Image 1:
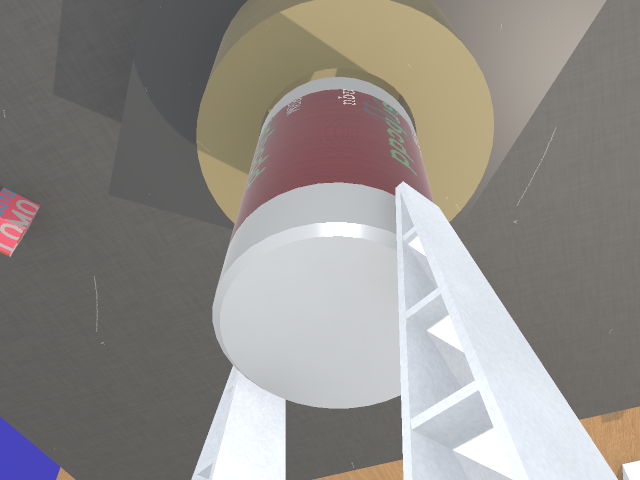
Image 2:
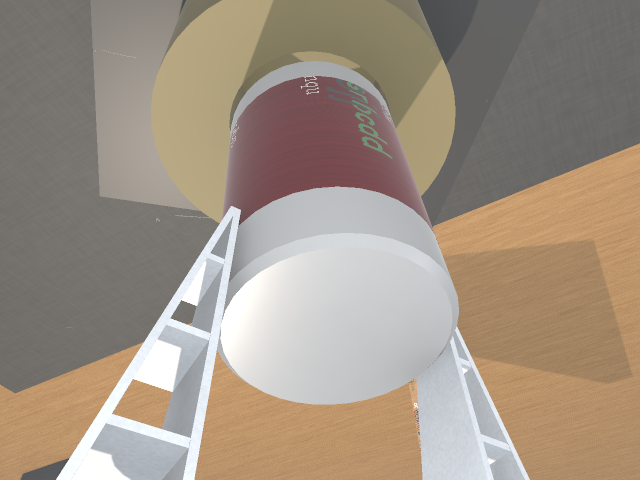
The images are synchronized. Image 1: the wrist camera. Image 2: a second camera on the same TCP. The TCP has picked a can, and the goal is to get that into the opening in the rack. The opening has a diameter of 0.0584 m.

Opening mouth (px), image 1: (337, 145)
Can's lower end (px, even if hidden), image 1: (337, 152)
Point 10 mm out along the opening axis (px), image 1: (339, 158)
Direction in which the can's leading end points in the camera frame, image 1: [0.03, -0.57, 0.82]
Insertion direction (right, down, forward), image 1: [-0.03, -0.61, 0.79]
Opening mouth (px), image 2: (310, 128)
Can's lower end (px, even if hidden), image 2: (311, 136)
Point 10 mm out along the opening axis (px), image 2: (311, 143)
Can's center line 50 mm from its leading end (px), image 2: (322, 222)
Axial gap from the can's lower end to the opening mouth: 6 mm
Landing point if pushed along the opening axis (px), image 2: (311, 127)
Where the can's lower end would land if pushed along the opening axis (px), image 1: (336, 144)
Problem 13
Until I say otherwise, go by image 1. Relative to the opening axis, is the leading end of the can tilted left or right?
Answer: Right
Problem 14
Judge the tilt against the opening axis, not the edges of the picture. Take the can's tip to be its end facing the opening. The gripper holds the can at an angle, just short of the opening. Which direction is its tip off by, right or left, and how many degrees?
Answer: Right, 3 degrees
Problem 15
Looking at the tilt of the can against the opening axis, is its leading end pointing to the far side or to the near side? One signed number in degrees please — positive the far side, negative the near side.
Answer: 3
